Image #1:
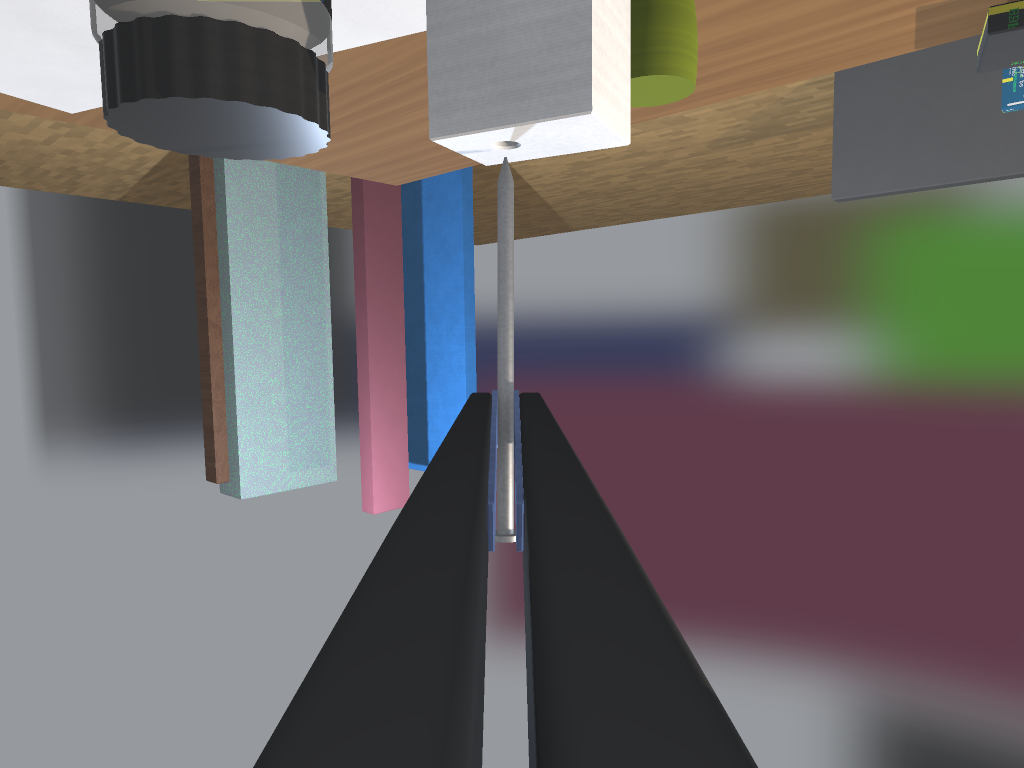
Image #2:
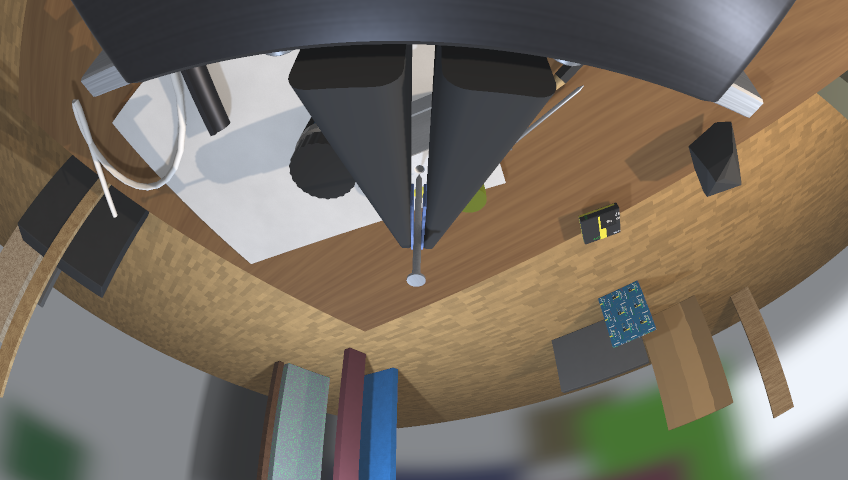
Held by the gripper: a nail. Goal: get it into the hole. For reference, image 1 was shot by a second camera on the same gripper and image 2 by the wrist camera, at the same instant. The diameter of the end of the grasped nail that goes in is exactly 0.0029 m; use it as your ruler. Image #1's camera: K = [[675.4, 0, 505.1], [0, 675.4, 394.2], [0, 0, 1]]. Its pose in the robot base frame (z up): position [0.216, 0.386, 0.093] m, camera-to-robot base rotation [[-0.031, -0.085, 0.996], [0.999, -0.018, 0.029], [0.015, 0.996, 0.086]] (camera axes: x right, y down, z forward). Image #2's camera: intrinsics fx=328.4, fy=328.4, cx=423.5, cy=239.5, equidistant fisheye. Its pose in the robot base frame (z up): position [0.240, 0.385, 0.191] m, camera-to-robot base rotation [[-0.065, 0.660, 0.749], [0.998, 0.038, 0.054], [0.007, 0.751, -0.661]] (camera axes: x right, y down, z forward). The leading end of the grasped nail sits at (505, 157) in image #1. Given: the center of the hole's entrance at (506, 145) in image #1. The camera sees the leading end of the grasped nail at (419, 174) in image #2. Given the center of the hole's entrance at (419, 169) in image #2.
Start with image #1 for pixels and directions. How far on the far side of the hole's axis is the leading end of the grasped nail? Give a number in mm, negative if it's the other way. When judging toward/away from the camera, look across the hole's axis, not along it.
2.3

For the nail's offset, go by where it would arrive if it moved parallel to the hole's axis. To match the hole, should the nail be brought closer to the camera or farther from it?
Closer

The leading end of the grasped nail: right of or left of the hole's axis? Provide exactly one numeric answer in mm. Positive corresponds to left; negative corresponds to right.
0.1

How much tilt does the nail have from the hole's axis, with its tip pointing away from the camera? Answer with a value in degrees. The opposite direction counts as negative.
5

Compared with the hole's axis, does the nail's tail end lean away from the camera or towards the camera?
towards

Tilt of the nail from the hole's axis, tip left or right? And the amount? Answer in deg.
1° right

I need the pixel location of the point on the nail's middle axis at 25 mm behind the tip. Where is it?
(505, 299)

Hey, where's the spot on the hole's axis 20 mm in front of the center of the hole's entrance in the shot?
(507, 262)

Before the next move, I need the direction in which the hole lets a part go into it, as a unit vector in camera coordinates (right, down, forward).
[-0.02, -1.00, -0.09]

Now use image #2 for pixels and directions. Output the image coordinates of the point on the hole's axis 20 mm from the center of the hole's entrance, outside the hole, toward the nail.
(419, 195)

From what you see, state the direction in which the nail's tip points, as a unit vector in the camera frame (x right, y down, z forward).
[0.00, -0.68, 0.73]

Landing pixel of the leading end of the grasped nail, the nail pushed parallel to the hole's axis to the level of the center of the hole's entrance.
(419, 172)

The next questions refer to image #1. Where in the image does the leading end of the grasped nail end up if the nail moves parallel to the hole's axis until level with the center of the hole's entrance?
(505, 149)
